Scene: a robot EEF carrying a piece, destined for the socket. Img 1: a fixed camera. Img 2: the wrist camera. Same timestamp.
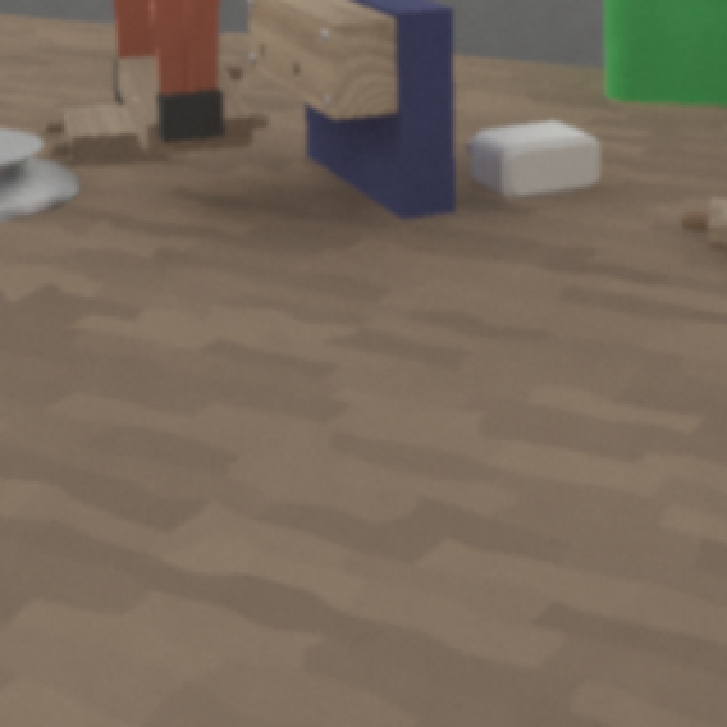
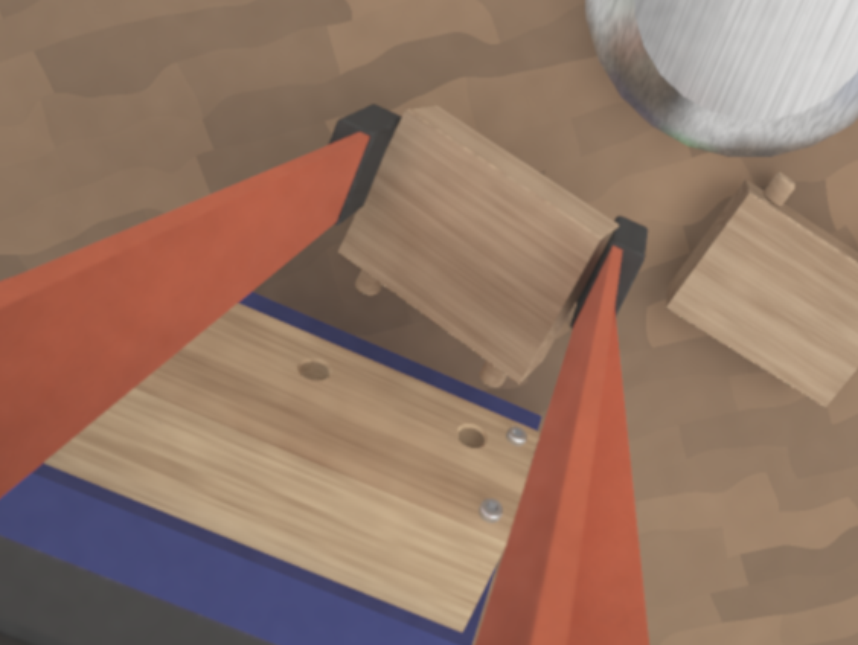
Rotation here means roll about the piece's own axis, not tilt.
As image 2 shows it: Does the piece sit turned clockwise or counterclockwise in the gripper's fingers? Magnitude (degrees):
16 degrees clockwise

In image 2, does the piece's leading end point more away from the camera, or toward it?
Away
